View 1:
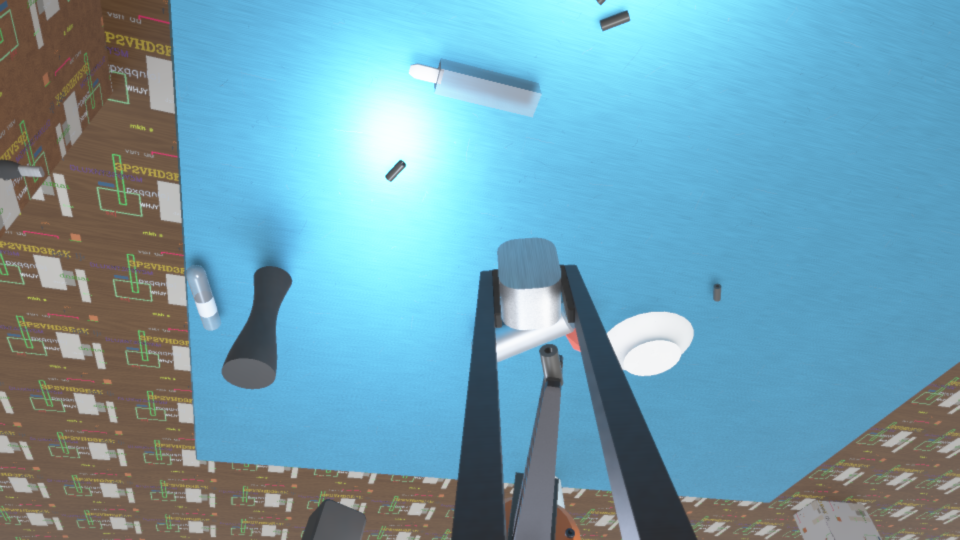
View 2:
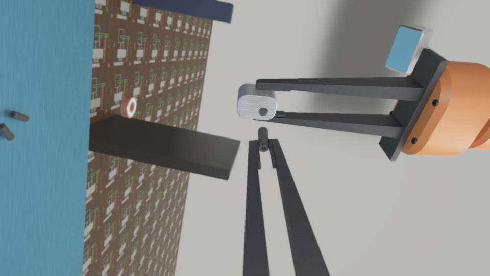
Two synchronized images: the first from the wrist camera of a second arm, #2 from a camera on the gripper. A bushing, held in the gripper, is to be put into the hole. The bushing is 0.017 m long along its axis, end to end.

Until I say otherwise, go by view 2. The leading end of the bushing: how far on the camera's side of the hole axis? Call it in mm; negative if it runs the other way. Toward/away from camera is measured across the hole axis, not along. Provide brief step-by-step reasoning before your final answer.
View 2: tip at (262, 130), hole at (263, 111)
View 1: tip at (548, 350), hole at (538, 311)
Let g be the gap along the axis, d the offset away from view 2's camera, and s the offset to the right in view 2
s ≈ -1.1 mm
In view 2 it looks 12.5 mm out along the axis: 0.53 g + 0.85 d = 12.5
In view 1 it looks 13.7 mm out along the axis: 0.76 g + 0.08 d + 0.65 s = 13.7
Solving: g = 18.6 mm, d = 3.1 mm
=> -3.1
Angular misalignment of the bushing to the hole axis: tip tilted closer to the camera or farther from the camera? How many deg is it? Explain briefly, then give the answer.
If it were straight, the bushing would be seen about 36° from end-on
It's seen about 43° from end-on
Its tail end leans 43 - 36 = 7° farther from the camera, so its tip points closer to the camera
=> 7° closer
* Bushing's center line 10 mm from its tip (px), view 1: (552, 370)
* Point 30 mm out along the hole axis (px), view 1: (539, 374)
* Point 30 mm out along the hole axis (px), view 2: (265, 136)
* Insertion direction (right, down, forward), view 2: [0.01, -0.60, 0.80]
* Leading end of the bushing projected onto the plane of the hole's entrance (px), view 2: (261, 115)
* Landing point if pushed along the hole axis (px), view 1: (548, 310)
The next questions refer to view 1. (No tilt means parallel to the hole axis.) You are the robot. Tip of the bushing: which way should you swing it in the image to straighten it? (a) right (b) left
a
